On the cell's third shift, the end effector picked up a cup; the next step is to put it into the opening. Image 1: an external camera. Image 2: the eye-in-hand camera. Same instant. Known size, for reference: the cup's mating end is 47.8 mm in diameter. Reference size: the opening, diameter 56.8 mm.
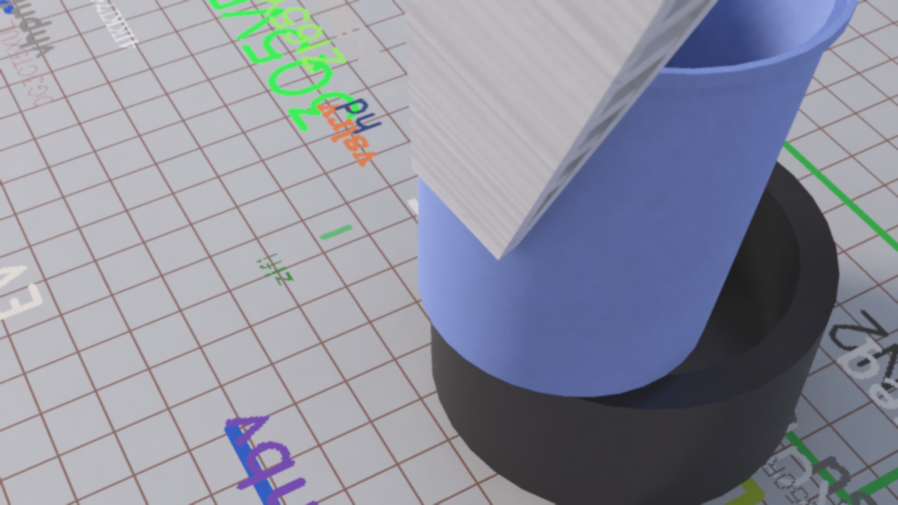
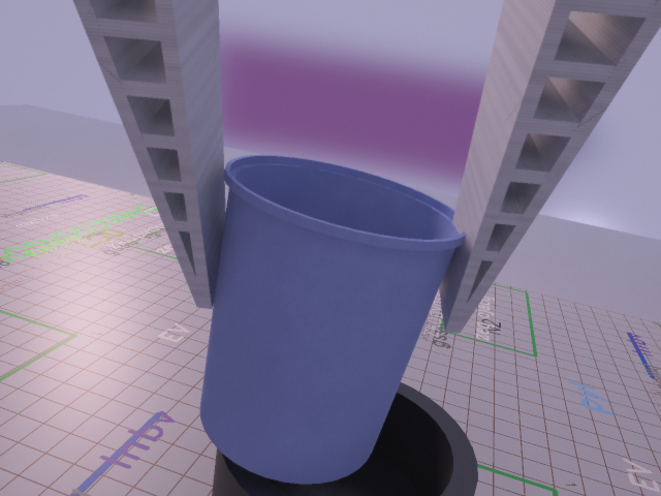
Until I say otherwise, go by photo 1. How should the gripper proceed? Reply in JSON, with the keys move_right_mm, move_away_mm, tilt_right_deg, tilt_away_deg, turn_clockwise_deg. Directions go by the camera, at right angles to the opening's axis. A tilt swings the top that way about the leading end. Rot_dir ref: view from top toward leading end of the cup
{"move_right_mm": 10.5, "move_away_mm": 13.0, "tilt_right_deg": -4, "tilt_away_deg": -4, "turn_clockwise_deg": 0}
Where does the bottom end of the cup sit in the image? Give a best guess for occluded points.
(562, 280)
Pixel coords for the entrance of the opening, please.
(632, 241)
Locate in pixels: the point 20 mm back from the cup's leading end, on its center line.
(581, 191)
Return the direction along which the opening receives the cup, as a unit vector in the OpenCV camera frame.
[0.00, 0.66, 0.75]
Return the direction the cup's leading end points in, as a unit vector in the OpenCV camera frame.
[-0.08, 0.70, 0.71]
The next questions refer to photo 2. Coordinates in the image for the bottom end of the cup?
(289, 415)
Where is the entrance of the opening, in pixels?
(348, 434)
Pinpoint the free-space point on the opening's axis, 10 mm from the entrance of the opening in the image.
(355, 403)
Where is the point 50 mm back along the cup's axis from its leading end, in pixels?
(334, 247)
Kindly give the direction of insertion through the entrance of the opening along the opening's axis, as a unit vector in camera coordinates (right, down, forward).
[-0.16, 0.93, 0.32]
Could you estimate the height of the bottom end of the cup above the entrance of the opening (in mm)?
2 mm
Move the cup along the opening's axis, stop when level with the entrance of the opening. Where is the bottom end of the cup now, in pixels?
(288, 422)
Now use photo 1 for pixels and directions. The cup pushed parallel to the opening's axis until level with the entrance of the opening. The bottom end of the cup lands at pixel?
(561, 289)
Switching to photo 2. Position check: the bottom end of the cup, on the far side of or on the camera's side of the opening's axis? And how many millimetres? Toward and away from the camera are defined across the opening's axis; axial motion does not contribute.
0 mm
